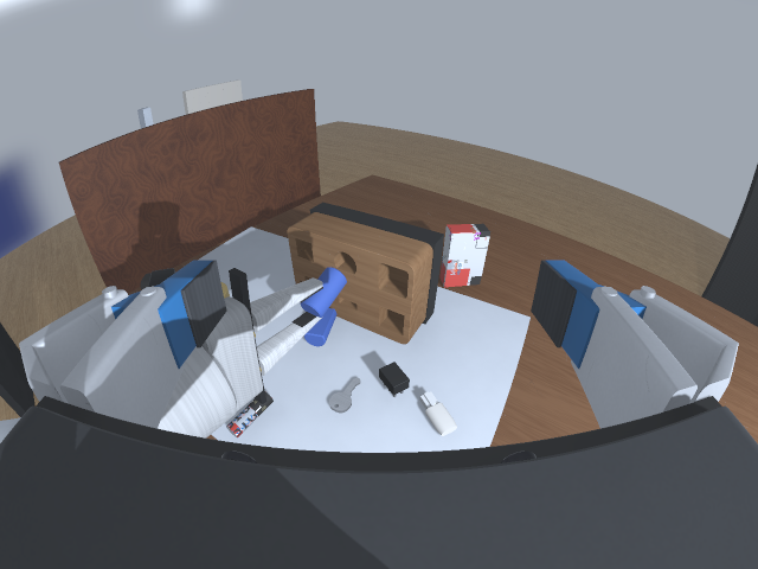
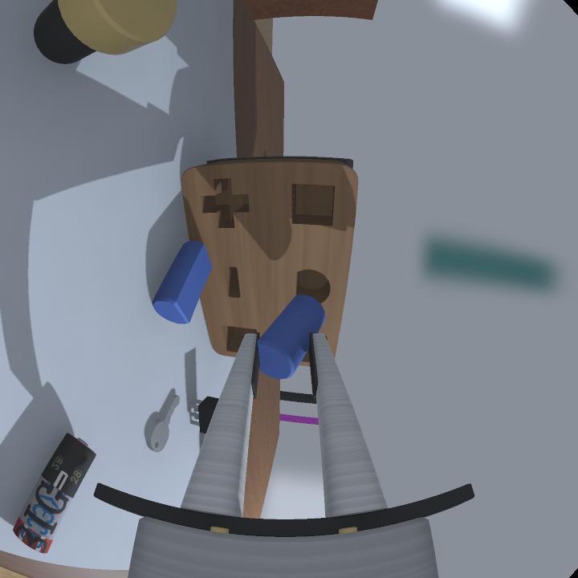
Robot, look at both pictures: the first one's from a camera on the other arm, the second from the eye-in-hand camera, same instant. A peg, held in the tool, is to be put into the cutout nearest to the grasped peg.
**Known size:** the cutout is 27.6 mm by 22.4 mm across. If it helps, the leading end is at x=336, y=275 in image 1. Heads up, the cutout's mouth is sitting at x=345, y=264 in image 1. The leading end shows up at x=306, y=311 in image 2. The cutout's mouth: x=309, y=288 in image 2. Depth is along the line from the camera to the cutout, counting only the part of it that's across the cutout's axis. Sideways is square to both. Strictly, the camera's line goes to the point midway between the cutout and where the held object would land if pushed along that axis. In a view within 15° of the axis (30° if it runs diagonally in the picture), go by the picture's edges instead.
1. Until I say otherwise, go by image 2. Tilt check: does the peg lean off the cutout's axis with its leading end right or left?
right
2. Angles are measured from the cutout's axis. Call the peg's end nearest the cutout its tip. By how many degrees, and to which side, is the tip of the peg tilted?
18° to the right
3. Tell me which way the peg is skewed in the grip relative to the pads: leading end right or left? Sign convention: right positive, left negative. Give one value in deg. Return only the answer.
27
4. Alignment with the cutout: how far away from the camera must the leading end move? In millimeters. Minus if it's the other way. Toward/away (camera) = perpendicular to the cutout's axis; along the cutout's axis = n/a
-4
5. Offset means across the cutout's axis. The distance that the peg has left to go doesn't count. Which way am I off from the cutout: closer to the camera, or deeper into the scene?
Deeper into the scene.
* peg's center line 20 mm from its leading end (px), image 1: x=325, y=290
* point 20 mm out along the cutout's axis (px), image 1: x=333, y=274
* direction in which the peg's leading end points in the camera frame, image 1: [0.49, -0.73, 0.48]
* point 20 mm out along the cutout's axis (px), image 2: x=306, y=306
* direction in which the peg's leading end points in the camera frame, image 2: [0.46, -0.48, 0.75]
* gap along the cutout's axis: 20 mm
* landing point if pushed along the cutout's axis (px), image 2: x=309, y=293
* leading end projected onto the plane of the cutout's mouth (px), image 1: x=348, y=265
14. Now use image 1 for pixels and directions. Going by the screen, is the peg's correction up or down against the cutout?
The correction is up on the screen.
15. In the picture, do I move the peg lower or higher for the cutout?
Move it higher in the picture.
